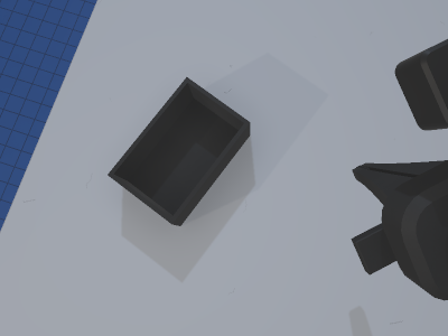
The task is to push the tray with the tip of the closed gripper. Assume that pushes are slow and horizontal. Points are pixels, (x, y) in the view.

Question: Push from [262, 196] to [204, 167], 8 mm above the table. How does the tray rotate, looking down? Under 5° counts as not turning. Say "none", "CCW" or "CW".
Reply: none

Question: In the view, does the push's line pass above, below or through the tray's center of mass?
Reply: Through it

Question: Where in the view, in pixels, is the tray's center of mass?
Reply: [184, 154]
